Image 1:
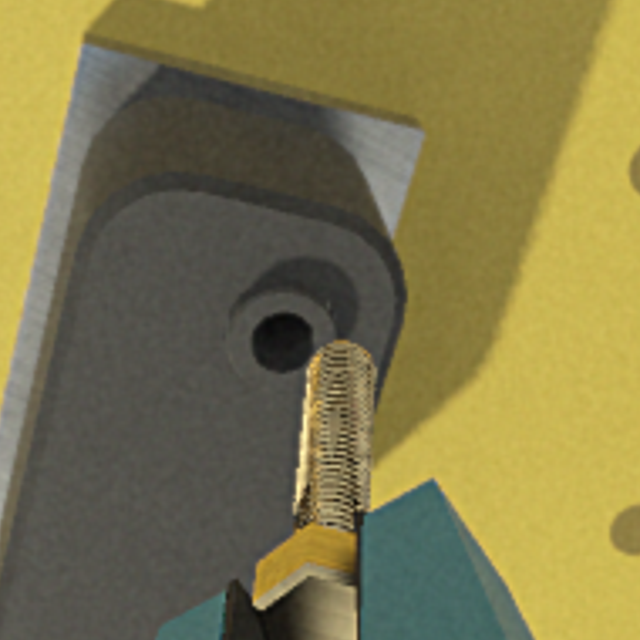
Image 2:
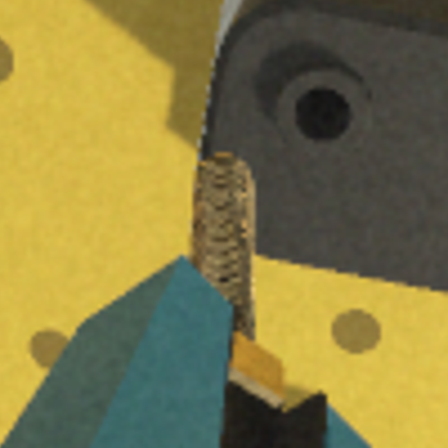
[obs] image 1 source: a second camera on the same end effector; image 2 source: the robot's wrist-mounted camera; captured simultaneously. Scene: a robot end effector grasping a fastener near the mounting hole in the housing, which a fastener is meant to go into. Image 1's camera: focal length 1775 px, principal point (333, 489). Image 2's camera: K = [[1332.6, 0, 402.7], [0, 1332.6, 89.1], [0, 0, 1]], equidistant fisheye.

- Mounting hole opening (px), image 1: (283, 342)
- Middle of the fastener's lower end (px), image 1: (342, 369)
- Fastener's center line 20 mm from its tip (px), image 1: (333, 492)
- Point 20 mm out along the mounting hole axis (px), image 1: (300, 423)
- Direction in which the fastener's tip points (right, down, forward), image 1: [0.04, -0.55, 0.84]
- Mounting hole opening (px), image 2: (322, 114)
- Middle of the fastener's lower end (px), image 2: (222, 178)
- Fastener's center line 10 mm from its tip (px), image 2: (221, 232)
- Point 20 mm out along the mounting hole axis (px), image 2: (309, 179)
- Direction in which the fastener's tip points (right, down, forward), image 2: [-0.11, -0.45, 0.89]
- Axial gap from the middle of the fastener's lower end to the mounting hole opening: 26 mm
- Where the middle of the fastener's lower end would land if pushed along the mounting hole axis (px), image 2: (252, 93)
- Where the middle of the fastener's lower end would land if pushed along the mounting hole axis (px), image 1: (313, 268)
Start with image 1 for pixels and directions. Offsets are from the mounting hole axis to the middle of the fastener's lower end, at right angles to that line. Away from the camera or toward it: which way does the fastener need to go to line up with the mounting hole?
away
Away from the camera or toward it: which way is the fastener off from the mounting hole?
toward
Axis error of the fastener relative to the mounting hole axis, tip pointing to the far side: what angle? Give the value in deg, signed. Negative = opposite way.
-4
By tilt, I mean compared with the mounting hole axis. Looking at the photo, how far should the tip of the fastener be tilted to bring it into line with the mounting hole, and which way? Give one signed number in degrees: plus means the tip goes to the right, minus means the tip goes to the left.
-9°
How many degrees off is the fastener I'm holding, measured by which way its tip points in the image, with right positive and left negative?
9°
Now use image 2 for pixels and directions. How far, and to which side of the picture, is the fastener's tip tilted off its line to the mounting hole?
9° to the left
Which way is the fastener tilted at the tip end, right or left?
Left
